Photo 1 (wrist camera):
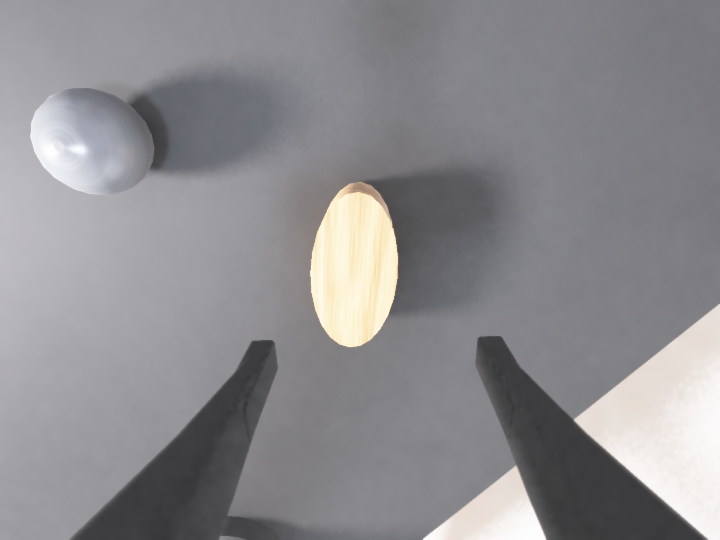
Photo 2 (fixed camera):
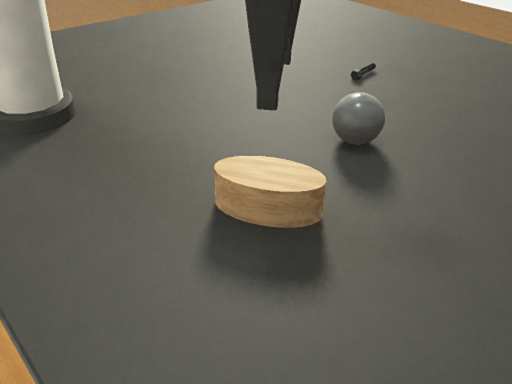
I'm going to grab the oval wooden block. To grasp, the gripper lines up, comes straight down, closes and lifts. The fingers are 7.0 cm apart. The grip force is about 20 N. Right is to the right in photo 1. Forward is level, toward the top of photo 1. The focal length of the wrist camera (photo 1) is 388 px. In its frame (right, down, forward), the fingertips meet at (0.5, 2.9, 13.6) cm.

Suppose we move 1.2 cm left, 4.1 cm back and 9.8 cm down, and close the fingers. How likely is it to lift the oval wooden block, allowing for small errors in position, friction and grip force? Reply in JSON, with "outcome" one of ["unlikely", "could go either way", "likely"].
{"outcome": "could go either way"}

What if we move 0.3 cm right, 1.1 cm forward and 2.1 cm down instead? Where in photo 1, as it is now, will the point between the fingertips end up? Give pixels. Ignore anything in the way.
(383, 299)

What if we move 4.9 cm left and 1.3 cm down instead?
(247, 332)
